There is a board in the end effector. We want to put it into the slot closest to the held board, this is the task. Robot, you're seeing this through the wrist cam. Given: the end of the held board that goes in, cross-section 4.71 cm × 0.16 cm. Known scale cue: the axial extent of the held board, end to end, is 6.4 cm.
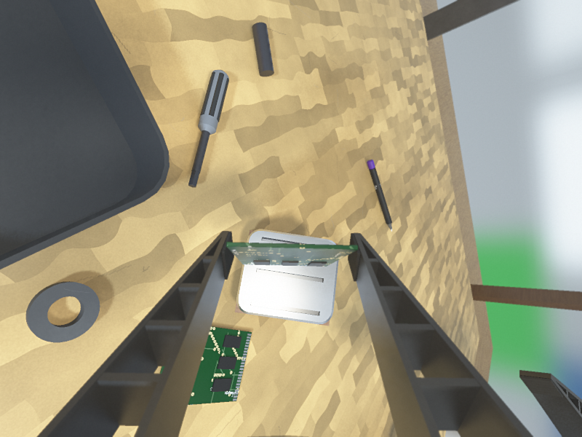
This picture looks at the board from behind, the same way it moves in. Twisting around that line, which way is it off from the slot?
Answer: Counterclockwise.
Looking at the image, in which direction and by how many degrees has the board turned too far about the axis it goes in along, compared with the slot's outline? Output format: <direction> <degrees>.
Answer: counterclockwise 7.4
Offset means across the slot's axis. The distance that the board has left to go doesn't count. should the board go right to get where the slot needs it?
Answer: yes
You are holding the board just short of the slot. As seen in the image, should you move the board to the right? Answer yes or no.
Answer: Yes
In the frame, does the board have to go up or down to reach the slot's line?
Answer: It has to go down in the frame.
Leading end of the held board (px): (285, 264)
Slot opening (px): (290, 275)
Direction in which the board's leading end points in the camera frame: [-0.06, 0.24, 0.97]
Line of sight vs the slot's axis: 5.3 degrees
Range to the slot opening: 21.3 cm
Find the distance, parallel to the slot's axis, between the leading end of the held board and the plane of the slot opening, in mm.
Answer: Hard to tell from nearly end-on: about 33 to 55 mm. A look from the side would help.
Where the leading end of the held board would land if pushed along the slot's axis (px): (282, 270)
